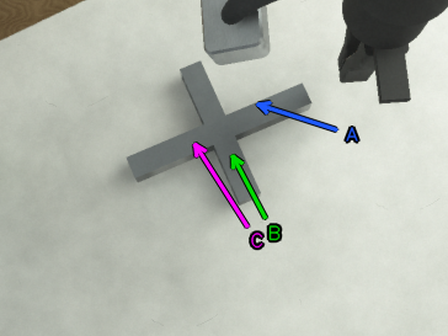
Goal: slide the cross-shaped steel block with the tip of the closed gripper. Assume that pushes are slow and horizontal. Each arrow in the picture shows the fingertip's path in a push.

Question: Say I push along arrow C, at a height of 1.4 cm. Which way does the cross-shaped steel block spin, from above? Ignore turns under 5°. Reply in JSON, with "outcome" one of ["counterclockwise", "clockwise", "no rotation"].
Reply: {"outcome": "clockwise"}
